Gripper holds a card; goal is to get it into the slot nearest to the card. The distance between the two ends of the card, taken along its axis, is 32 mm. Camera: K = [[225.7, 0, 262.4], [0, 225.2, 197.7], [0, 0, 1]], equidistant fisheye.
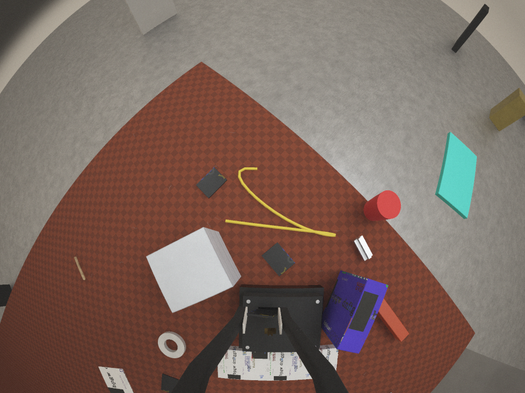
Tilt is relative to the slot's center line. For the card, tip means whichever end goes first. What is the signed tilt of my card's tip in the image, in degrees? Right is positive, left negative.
18°
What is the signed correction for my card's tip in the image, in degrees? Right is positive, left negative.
-18°
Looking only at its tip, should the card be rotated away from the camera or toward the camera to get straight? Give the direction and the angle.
Toward the camera, 9°
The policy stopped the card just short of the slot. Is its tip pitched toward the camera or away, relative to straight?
Its tip is pitched away from the camera.
